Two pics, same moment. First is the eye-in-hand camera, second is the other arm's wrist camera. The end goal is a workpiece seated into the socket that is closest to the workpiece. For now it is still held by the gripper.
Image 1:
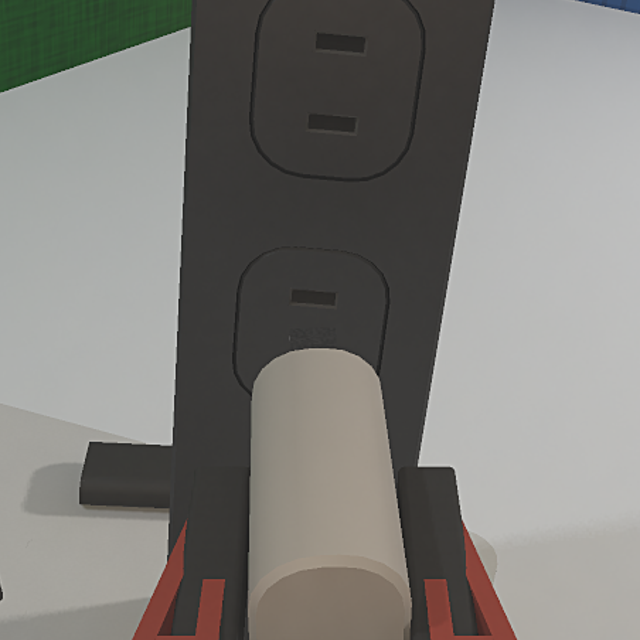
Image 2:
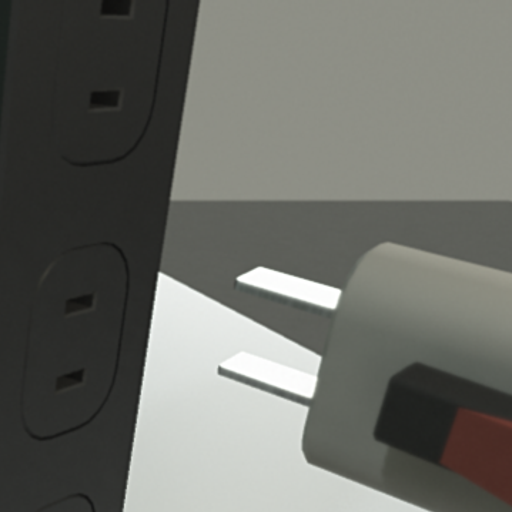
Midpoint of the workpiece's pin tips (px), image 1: (312, 367)
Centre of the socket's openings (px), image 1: (309, 331)
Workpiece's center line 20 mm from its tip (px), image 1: (318, 465)
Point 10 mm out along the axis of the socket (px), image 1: (309, 364)
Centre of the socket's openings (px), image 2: (76, 343)
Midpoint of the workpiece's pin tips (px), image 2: (236, 321)
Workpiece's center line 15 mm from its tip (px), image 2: (342, 355)
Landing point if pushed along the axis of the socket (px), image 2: (83, 279)
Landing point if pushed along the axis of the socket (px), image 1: (314, 277)
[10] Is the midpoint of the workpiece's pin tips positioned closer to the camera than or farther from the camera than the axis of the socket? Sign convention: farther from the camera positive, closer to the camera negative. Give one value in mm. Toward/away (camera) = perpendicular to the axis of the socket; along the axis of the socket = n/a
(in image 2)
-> -3.5
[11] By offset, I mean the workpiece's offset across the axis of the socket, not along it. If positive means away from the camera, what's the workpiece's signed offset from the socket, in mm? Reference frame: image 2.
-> -3.5 mm
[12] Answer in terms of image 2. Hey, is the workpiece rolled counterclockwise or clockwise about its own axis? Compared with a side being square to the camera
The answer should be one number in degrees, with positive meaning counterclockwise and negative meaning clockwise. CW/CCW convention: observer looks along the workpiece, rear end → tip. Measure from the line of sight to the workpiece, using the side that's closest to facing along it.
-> +23.5
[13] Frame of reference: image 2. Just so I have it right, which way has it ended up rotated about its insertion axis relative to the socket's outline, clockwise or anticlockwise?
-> Anticlockwise
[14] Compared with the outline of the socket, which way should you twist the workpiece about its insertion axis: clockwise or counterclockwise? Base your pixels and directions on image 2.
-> Twist it clockwise.
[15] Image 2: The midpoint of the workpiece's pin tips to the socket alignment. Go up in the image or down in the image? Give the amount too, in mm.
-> 9.7 mm down
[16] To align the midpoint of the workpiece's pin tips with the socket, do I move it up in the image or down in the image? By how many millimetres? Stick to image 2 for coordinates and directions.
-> 9.7 mm down
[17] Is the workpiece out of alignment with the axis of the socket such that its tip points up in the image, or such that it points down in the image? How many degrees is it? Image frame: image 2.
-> 2.6 degrees up
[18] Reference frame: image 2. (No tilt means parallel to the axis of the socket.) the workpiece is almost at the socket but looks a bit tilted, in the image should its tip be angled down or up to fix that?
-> its tip should be angled down.
